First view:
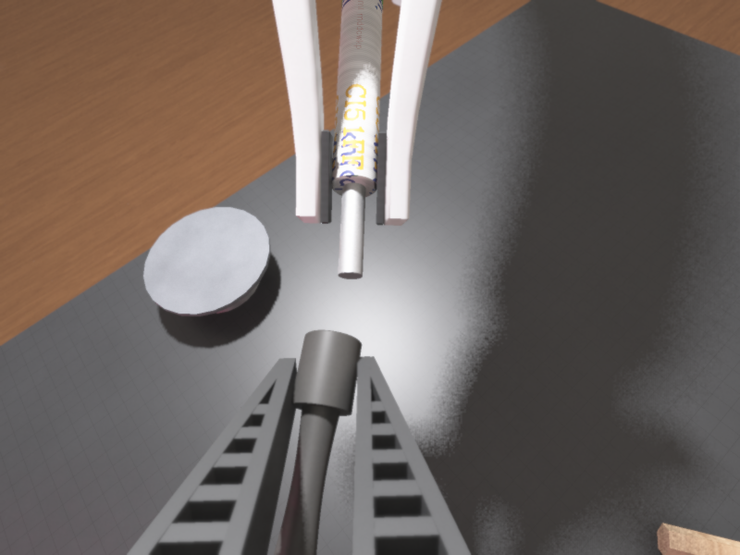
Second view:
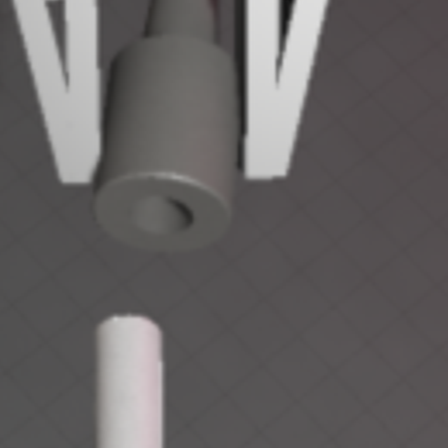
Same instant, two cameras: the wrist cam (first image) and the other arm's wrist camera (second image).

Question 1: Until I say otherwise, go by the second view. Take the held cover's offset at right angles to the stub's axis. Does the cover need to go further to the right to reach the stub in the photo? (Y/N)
N

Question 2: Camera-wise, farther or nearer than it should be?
Farther

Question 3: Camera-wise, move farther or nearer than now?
Nearer

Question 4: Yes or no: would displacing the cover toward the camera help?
Yes

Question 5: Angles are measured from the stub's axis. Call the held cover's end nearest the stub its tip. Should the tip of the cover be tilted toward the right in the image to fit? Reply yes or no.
yes

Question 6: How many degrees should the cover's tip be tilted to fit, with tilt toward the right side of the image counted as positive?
6°

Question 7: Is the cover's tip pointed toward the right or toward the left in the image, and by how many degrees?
Toward the left, 6°

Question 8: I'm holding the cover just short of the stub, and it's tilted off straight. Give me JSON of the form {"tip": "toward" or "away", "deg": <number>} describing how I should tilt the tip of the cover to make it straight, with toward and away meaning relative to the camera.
{"tip": "toward", "deg": 9}
